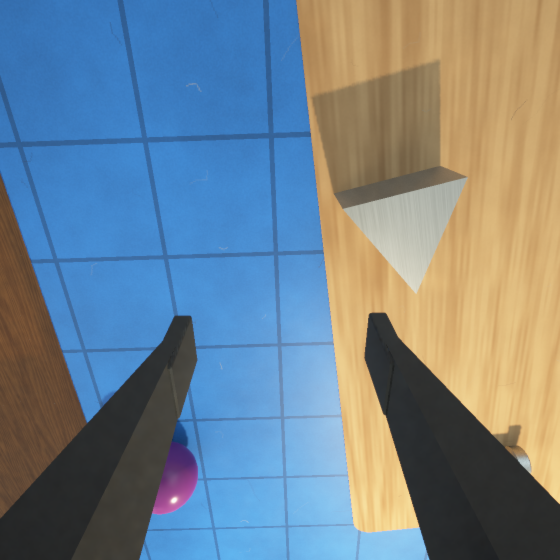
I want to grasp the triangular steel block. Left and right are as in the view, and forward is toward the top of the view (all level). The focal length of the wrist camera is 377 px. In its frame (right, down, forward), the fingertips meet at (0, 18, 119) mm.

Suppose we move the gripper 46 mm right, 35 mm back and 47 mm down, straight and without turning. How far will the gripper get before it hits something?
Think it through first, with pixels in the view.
Path of the gripper's tip: (280, 337) to (377, 342)
Height above the table: 79 mm to 32 mm
Nothing is in the way.
Answer: All the way

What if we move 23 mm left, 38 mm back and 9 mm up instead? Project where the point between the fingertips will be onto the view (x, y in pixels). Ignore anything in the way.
(211, 447)

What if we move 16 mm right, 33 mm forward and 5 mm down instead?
(334, 233)

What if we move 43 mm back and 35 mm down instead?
(279, 373)

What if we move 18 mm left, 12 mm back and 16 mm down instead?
(231, 340)

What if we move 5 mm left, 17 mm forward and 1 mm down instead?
(264, 289)

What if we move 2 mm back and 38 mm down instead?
(279, 288)

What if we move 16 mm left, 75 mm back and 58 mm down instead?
(249, 392)

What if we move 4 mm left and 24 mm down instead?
(269, 300)
